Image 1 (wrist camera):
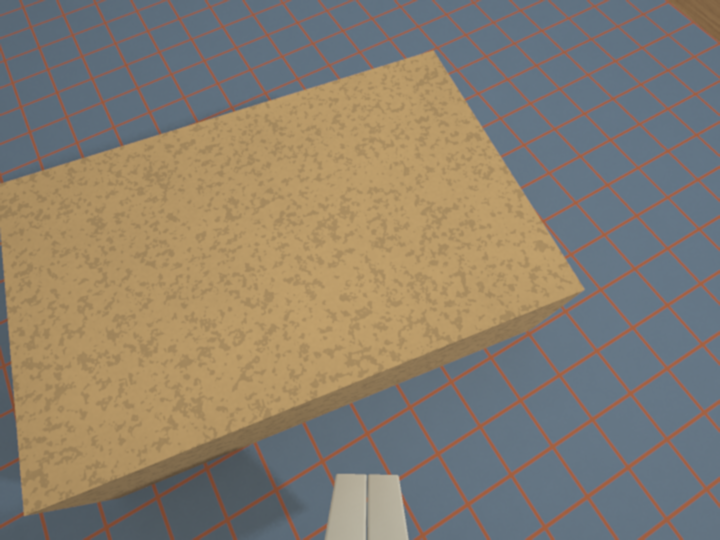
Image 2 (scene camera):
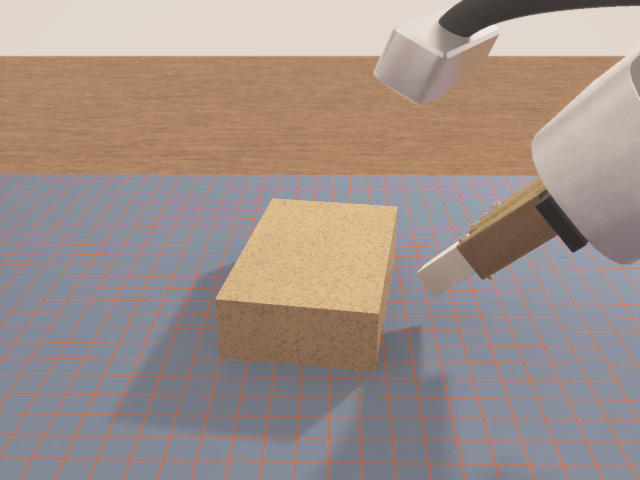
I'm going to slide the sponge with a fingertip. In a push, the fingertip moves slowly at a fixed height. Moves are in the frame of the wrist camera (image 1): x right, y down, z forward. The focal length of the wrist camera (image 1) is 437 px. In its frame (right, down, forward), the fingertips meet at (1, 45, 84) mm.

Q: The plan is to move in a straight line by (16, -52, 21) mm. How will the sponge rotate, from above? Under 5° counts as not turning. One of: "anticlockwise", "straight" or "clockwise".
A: anticlockwise

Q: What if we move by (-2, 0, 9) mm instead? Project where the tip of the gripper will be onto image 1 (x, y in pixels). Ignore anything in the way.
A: (358, 481)
